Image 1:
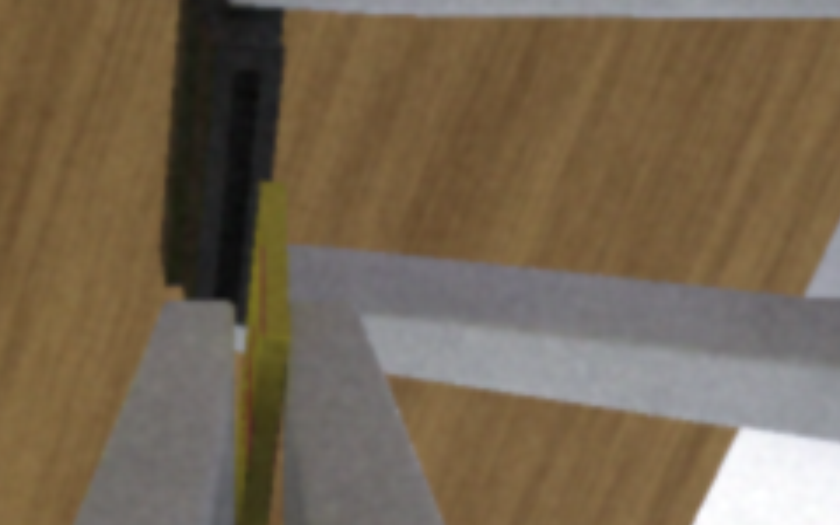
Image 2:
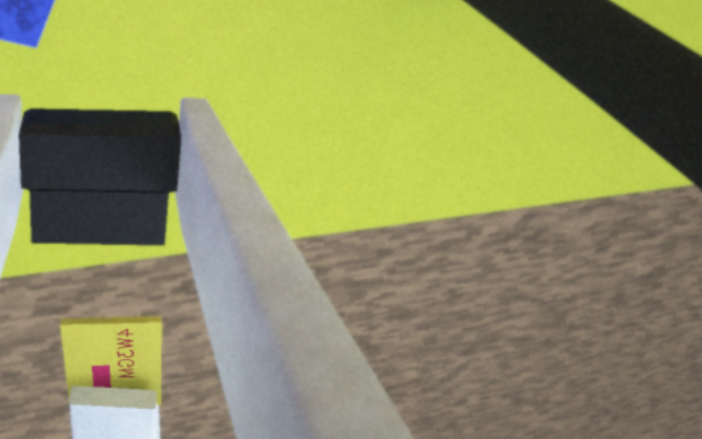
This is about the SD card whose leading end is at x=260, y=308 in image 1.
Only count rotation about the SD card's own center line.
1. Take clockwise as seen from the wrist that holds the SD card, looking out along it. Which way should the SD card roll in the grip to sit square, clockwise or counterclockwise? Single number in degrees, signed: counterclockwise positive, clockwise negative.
+5.2
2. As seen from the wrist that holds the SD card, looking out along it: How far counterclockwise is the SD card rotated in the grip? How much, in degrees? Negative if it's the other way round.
-5.2
